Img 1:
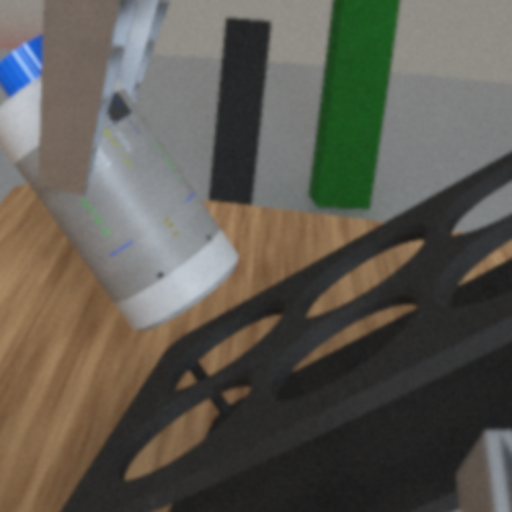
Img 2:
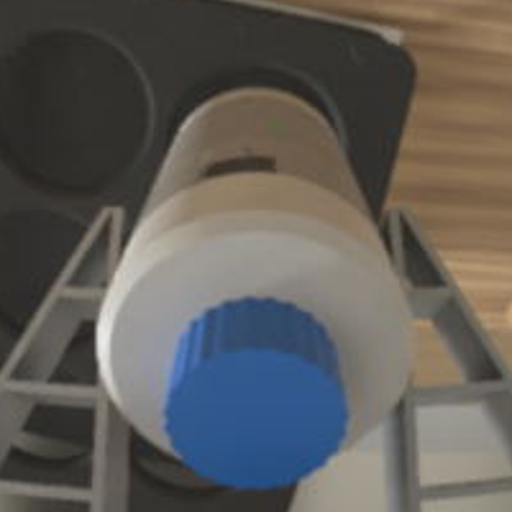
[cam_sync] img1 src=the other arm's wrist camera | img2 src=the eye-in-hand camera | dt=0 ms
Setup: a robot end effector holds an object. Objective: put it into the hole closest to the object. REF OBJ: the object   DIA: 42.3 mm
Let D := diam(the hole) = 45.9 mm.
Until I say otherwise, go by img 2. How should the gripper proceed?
It's lined up and straight, so guide it straight in.
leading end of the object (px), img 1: [187, 295]
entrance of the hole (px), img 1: [222, 344]
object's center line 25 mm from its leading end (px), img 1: [144, 233]
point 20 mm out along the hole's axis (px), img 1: [188, 295]
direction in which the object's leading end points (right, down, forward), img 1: [0.56, 0.80, 0.21]
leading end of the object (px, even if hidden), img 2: [255, 172]
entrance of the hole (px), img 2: [255, 151]
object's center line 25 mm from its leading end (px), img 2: [255, 208]
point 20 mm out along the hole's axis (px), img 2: [255, 173]
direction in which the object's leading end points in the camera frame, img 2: [0.00, -0.24, 0.97]
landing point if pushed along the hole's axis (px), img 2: [255, 150]
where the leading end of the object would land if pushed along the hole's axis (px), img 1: [221, 344]
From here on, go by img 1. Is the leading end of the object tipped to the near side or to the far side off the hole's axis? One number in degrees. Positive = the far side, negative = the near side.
0
